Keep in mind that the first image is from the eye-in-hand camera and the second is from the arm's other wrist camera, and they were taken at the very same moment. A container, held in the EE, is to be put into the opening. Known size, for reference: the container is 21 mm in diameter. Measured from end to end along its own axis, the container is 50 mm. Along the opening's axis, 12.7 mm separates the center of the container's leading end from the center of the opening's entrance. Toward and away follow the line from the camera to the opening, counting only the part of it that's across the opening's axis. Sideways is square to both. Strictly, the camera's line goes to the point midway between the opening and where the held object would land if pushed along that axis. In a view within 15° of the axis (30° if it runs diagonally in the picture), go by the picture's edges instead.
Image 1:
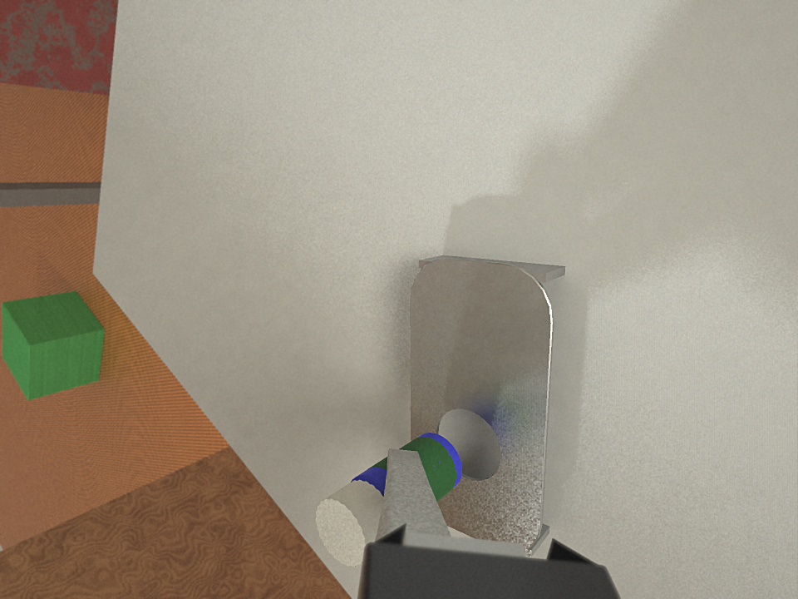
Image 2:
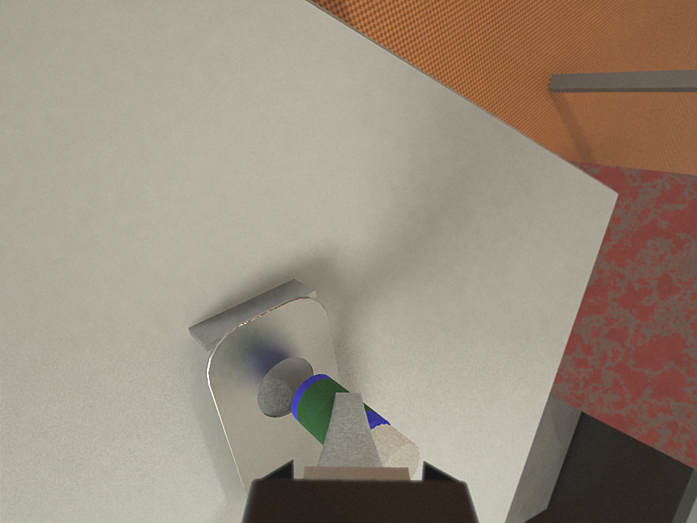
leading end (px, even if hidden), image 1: [439, 458]
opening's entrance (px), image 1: [467, 444]
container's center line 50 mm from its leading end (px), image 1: [340, 531]
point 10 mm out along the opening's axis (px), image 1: [452, 456]
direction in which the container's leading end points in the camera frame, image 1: [0.62, -0.18, 0.76]
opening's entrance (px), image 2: [286, 387]
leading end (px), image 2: [310, 395]
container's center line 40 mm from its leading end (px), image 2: [377, 452]
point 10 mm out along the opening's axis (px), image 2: [299, 399]
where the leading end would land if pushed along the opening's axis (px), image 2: [293, 381]
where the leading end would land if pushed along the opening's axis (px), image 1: [458, 444]
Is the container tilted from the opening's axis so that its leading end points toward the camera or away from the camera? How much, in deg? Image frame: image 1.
0 deg
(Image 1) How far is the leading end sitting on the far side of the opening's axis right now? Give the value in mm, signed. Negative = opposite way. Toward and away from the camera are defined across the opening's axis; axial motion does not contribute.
3.3
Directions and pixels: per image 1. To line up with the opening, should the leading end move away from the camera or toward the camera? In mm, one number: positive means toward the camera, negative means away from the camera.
3.3
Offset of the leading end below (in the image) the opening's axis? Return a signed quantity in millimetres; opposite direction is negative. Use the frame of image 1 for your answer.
-1.9
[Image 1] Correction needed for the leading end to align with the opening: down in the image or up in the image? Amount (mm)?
down, 1.9 mm
